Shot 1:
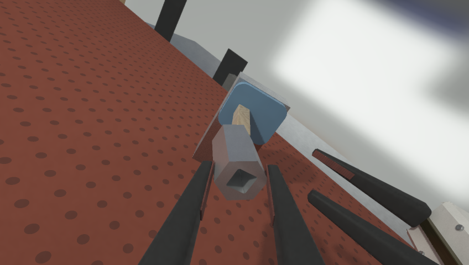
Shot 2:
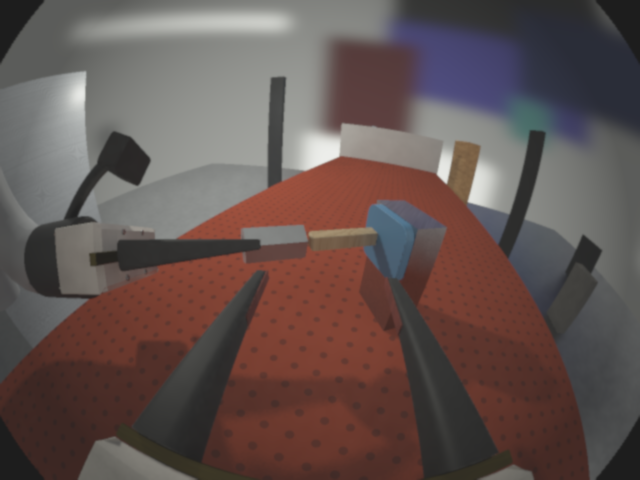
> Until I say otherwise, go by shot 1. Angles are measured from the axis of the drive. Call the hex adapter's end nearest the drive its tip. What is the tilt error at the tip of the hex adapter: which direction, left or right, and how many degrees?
Left, 10°

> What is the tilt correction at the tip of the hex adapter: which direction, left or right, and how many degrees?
Right, 10°

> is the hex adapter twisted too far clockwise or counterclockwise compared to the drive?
clockwise

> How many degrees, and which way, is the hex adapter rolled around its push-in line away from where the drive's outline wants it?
3° clockwise.

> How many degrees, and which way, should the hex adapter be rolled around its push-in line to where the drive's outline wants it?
3° counterclockwise.

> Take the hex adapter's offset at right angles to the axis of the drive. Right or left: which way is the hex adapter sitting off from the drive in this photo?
left

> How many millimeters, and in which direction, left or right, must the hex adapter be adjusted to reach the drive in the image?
5.5 mm, right

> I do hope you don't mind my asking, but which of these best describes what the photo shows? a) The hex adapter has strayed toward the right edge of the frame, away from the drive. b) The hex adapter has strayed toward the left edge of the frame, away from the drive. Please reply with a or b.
b
